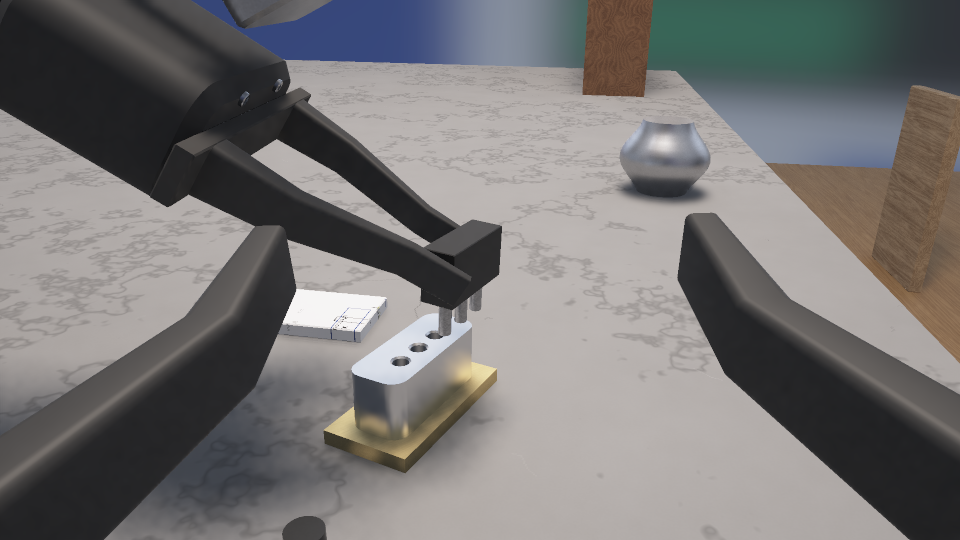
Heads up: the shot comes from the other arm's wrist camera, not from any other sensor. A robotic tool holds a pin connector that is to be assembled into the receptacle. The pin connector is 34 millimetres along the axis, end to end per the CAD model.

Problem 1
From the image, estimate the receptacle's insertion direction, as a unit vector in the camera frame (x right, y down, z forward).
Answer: [-0.01, 0.93, 0.37]
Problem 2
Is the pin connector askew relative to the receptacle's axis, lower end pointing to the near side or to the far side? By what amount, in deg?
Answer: 1° to the far side
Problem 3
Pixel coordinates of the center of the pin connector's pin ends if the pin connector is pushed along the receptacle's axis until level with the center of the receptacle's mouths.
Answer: (460, 343)
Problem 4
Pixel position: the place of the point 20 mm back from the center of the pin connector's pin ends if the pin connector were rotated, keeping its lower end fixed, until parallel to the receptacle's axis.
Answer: (460, 271)
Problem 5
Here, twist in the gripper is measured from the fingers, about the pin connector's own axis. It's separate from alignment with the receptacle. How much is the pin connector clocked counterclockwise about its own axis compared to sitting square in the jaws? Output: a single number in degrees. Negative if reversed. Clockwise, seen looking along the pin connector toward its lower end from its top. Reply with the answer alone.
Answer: -25
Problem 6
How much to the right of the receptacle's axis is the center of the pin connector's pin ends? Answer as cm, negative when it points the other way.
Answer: 1.61
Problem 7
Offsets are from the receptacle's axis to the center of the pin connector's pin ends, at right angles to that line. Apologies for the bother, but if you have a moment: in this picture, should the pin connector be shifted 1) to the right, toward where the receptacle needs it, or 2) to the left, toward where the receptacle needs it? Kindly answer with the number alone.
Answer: 2
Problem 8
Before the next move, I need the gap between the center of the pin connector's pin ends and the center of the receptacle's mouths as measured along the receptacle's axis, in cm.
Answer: 0.99
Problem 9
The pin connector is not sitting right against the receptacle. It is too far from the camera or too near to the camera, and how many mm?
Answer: Too far from the camera, by 2.4 mm.
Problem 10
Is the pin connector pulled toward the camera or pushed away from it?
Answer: pushed
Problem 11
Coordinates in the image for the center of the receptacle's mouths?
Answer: (418, 347)
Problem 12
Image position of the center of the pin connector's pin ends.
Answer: (460, 320)
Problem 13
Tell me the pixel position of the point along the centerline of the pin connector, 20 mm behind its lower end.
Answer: (462, 272)
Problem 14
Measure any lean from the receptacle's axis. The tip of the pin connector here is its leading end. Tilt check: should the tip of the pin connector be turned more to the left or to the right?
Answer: right
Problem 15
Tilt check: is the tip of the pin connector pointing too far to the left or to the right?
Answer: left
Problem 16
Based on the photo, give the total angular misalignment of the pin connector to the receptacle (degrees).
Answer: 2
